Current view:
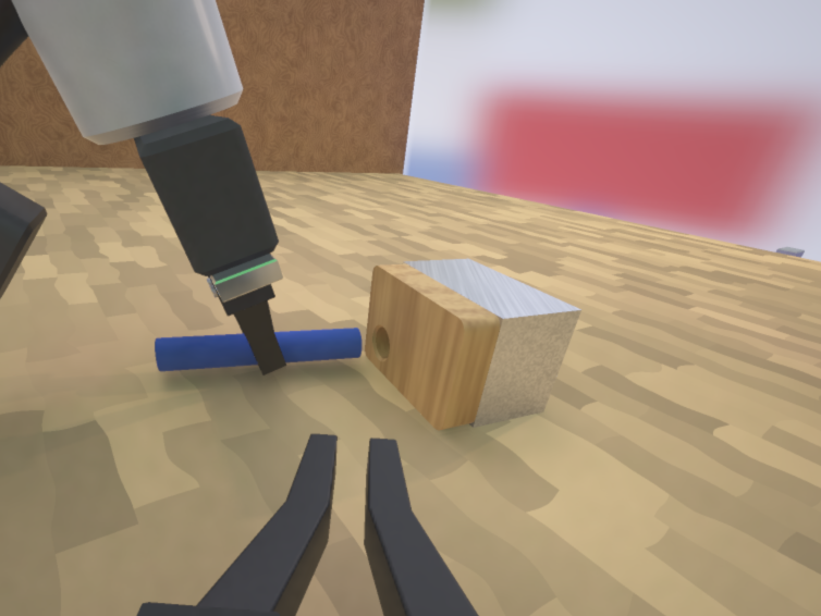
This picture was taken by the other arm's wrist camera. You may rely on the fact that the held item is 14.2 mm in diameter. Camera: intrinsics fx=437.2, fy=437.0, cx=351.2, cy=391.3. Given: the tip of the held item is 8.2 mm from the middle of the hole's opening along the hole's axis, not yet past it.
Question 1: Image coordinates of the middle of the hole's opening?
(380, 343)
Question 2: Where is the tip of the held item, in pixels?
(357, 342)
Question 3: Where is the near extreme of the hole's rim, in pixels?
(388, 342)
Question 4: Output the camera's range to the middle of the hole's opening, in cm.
20.4 cm
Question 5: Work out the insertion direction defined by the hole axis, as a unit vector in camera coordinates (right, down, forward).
[0.91, -0.15, 0.38]
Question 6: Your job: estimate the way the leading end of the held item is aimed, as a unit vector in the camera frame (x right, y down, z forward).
[0.96, -0.09, 0.27]
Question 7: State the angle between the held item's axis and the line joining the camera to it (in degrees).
73.3°
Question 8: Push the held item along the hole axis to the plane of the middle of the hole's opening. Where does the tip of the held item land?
(373, 340)
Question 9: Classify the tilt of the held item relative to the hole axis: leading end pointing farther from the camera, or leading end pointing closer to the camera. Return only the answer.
Closer
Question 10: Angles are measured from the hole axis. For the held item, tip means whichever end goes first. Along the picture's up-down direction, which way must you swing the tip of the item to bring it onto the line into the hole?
Upward
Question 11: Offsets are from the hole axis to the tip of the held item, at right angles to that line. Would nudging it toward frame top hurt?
Yes
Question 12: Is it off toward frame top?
Yes
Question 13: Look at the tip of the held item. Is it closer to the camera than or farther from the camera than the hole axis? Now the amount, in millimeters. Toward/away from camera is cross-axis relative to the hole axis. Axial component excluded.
Farther, 7.7 mm
